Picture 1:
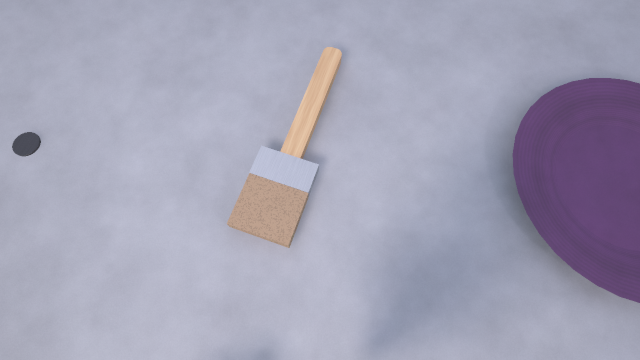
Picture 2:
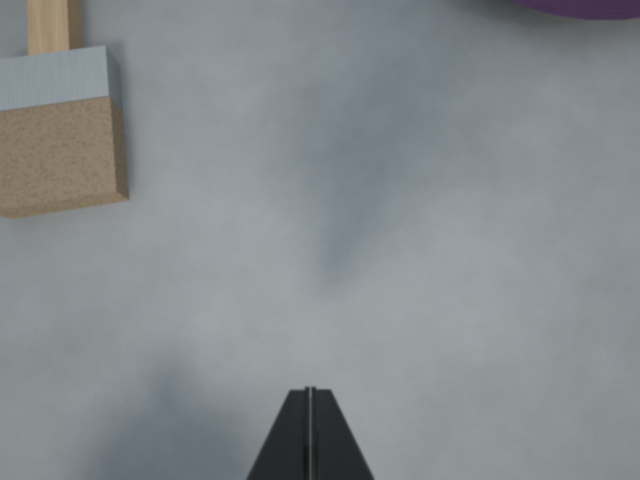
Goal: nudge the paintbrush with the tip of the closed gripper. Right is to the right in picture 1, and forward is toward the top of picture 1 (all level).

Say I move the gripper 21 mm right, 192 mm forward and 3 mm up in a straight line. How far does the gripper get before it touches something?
All the way
